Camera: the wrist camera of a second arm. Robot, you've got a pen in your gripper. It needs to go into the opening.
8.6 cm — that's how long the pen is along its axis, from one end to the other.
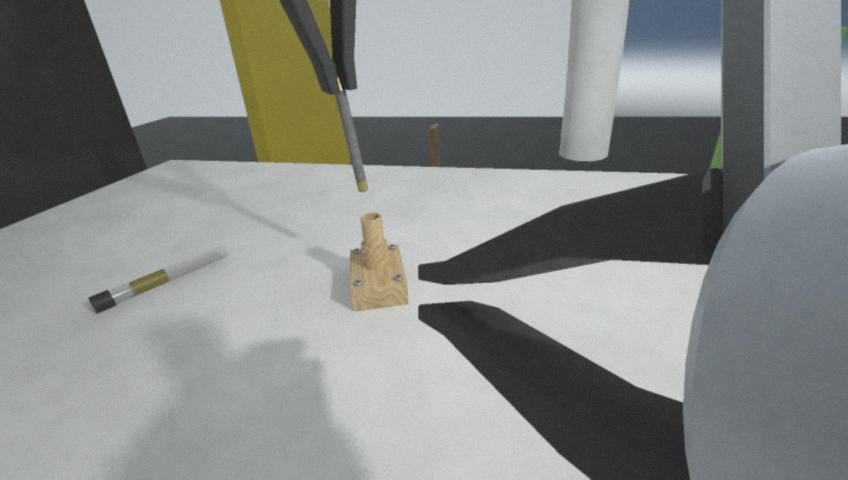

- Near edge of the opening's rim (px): (371, 219)
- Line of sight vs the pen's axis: 74°
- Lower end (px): (363, 191)
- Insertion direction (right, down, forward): [0.05, 0.88, 0.47]
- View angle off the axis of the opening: 66°
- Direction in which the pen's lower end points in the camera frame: [0.16, 0.90, 0.41]
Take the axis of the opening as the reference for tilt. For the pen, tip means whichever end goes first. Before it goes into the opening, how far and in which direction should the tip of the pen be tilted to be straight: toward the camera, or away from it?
4° away from the camera
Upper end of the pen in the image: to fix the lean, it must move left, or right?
right
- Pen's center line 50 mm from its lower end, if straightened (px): (354, 119)
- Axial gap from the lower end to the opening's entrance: 0.015 m
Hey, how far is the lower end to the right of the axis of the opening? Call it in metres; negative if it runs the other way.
-0.003
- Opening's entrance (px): (370, 216)
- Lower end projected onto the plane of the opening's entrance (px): (366, 210)
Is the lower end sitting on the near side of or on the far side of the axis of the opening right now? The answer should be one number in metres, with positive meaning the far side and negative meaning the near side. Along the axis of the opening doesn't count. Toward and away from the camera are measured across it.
0.011
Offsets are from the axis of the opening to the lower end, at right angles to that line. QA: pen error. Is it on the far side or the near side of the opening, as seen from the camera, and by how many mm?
Far side, 11 mm
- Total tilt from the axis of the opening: 7°
